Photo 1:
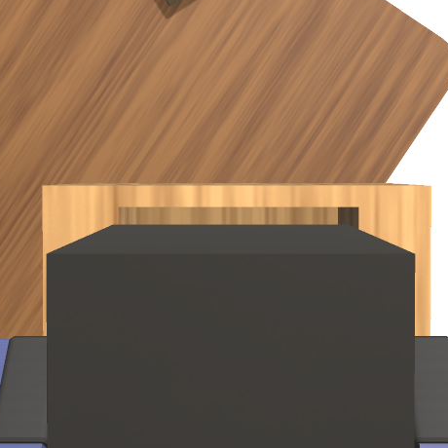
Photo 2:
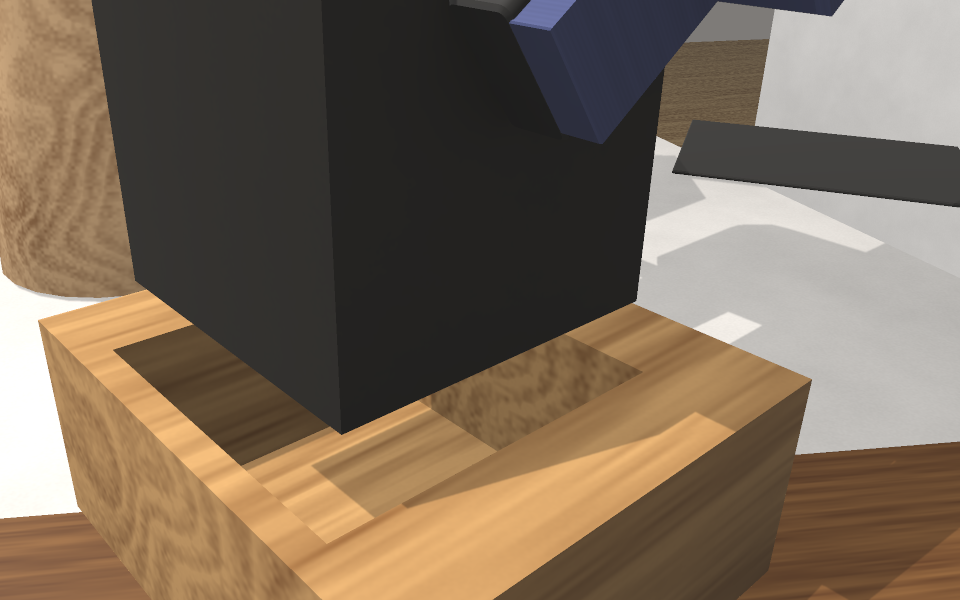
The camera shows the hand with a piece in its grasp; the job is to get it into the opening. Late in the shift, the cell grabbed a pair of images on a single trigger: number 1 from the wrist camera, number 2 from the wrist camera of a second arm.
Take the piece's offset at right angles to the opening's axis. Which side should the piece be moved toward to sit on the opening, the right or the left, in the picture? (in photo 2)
left
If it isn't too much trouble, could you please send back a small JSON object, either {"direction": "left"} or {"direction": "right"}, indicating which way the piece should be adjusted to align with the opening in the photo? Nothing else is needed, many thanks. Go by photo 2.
{"direction": "left"}
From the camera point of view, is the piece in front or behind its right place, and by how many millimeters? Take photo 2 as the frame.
In front, 1.4 mm
